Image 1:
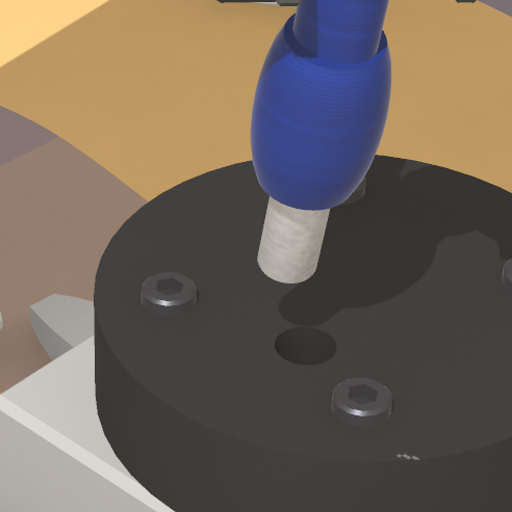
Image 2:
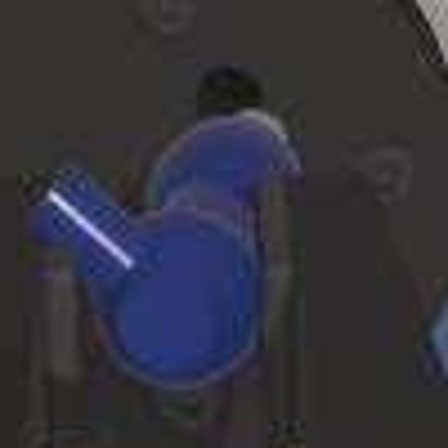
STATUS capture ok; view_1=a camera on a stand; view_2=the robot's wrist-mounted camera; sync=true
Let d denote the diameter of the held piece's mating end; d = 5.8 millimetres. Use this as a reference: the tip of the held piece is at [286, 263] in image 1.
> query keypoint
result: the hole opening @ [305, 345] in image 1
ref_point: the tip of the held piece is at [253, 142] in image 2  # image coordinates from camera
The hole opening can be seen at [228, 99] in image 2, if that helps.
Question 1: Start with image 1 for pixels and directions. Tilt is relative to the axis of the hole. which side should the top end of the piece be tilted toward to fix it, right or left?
left
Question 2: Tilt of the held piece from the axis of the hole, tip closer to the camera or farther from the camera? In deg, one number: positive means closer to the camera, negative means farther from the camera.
-7.8
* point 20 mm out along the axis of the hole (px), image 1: [316, 180]
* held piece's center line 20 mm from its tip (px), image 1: [320, 106]
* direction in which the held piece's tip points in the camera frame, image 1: [-0.05, 0.69, 0.72]
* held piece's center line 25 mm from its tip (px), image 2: [216, 219]
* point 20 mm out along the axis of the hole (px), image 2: [224, 185]
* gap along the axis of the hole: 10.1 mm
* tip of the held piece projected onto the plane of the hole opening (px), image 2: [254, 100]
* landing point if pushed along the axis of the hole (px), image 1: [281, 344]
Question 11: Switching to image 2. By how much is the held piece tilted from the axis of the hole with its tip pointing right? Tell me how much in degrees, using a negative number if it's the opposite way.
6.3
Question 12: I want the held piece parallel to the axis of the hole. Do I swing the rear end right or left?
right
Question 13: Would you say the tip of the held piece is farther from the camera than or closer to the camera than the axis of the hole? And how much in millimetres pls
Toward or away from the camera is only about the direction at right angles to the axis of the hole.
0.0 mm
